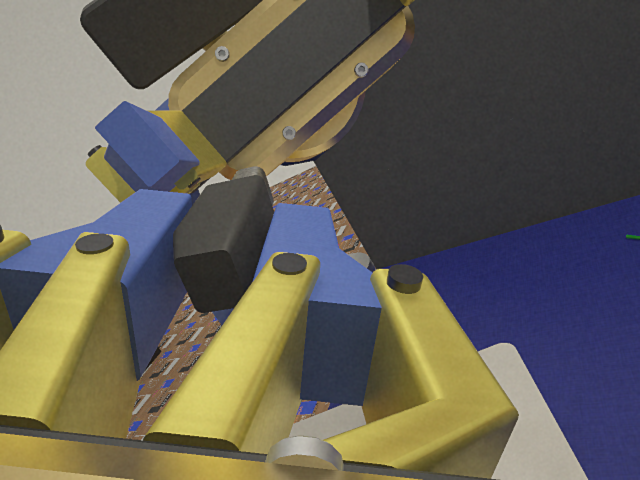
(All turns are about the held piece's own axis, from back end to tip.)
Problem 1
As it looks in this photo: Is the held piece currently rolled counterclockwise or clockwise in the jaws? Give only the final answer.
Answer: Counterclockwise

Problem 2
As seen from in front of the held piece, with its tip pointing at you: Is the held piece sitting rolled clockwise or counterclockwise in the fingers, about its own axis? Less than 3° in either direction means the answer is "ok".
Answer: Clockwise

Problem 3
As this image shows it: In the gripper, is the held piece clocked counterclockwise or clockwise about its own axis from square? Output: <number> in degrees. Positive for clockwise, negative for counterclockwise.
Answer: -18

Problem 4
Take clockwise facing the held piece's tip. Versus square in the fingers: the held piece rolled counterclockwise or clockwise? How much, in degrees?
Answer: 18° clockwise
